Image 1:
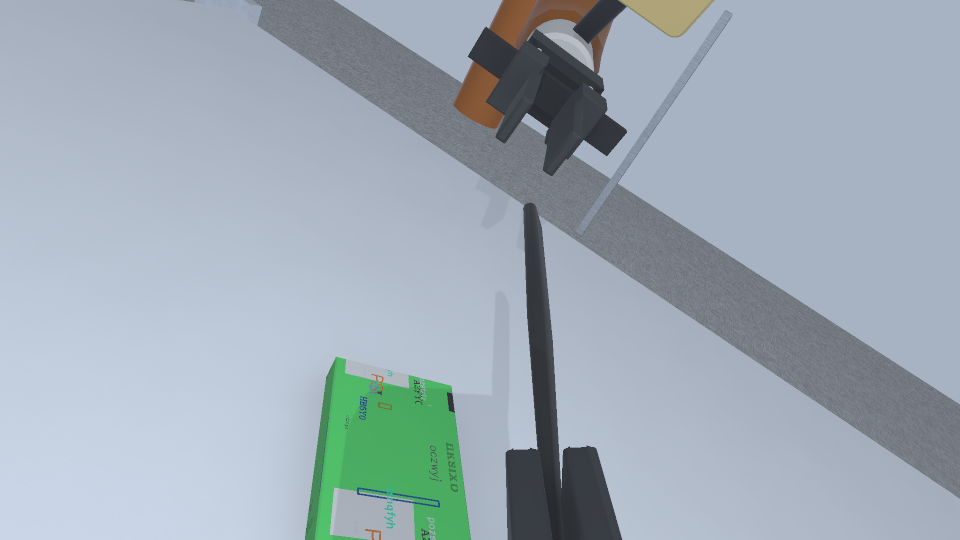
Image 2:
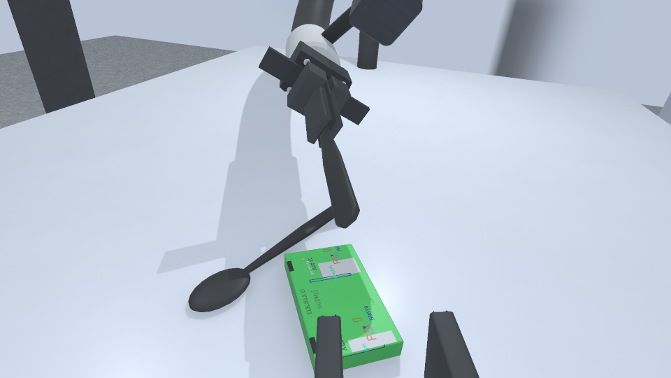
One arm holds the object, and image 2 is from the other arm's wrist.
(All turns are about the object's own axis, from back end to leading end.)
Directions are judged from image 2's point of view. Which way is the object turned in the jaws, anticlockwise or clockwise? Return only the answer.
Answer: Clockwise

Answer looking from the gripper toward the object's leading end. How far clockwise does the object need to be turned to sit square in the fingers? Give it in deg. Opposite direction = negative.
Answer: 15

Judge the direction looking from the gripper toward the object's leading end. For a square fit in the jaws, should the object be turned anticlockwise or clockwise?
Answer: Clockwise
